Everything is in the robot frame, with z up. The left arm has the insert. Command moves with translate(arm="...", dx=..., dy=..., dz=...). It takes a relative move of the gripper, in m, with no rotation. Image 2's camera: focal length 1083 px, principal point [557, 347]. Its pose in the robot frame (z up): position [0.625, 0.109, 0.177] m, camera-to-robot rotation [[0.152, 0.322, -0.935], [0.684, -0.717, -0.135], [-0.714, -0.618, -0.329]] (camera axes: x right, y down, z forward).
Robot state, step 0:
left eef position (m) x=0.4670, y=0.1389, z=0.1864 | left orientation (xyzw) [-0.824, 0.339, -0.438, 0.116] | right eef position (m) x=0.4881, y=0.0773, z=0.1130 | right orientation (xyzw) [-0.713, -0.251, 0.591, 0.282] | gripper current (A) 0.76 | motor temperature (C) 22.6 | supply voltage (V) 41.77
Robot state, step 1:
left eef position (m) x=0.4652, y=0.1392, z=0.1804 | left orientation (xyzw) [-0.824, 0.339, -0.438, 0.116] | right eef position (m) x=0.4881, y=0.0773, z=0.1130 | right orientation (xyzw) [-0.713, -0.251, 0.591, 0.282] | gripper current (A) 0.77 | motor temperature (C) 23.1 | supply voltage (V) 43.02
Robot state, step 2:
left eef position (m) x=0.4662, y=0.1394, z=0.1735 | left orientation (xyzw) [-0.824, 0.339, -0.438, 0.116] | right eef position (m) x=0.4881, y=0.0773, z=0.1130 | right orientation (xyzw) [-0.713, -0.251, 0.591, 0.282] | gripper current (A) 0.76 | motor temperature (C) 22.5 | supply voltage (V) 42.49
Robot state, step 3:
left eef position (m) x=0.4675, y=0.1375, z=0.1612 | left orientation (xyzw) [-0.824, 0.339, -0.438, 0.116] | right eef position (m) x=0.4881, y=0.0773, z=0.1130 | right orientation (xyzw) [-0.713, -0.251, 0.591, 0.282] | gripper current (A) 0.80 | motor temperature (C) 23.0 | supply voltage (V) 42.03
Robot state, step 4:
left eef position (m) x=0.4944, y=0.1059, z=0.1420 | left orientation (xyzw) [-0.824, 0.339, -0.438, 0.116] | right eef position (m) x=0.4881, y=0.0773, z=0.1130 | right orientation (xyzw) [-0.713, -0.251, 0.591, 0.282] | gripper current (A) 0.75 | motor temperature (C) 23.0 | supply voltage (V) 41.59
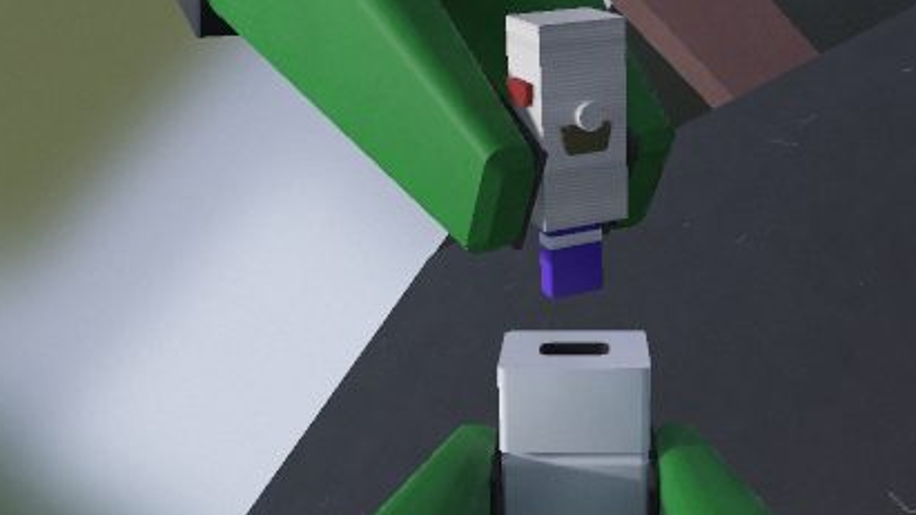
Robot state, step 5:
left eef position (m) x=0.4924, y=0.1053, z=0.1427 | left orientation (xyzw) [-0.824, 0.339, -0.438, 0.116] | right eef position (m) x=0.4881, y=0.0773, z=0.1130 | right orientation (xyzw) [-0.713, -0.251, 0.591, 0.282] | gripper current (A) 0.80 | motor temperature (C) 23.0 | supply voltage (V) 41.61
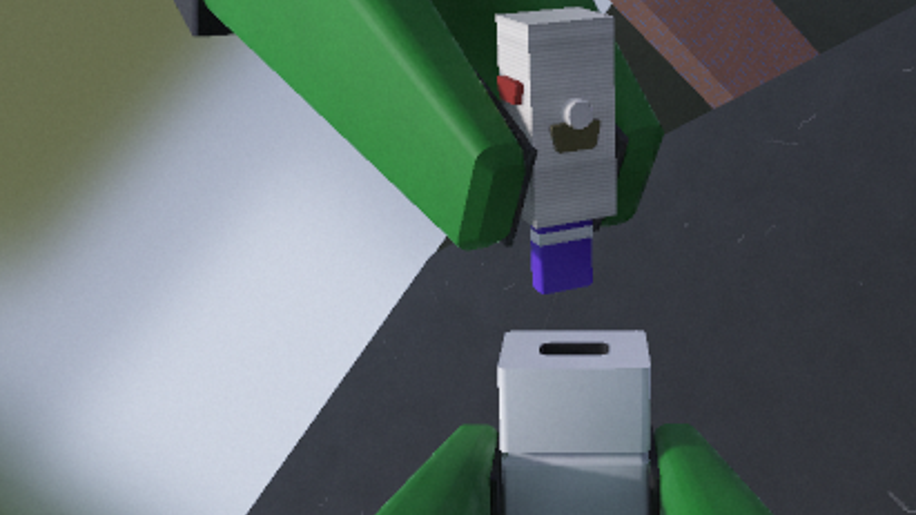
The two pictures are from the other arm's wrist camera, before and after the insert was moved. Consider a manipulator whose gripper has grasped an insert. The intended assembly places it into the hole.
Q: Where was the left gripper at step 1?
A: x=0.4652, y=0.1392, z=0.1804
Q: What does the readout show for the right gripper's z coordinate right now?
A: 0.1130
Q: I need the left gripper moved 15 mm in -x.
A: translate(arm="left", dx=-0.0150, dy=0.0000, dz=0.0000)
